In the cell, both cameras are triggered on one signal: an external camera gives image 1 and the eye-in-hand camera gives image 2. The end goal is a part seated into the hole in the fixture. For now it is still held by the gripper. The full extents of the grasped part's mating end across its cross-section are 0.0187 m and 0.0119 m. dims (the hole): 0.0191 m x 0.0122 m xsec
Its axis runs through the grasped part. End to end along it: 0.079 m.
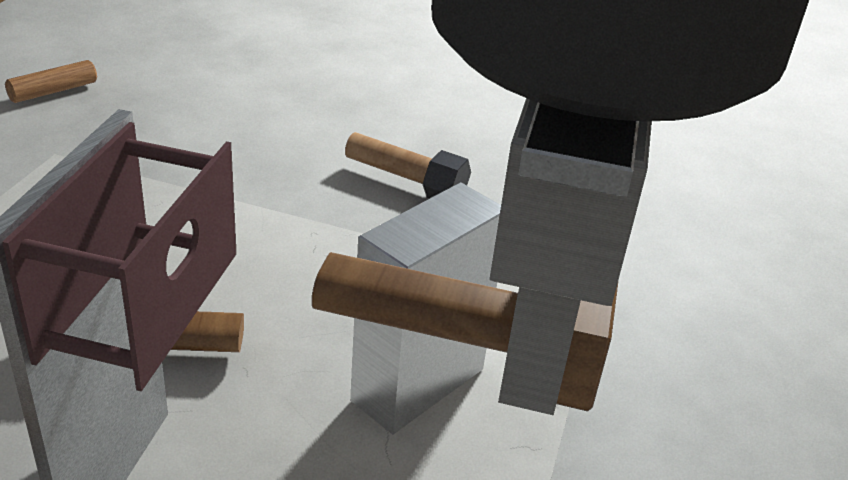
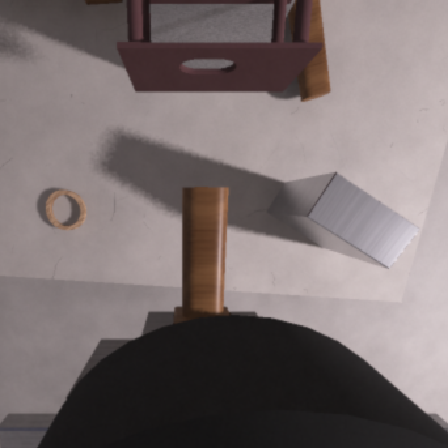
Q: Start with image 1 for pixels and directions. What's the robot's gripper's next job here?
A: It's lined up and straight, so push it straight in.
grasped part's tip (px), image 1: [322, 280]
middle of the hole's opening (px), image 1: [183, 249]
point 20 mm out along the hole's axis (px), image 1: [249, 263]
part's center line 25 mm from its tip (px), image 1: [409, 299]
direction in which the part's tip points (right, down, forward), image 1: [-0.97, -0.21, 0.15]
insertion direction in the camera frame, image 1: [-0.97, -0.20, 0.14]
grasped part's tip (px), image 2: [205, 187]
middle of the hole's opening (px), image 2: [207, 67]
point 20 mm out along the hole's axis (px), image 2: [206, 128]
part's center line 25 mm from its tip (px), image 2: [204, 249]
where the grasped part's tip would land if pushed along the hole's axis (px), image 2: [207, 67]
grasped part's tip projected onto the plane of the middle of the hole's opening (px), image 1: [183, 249]
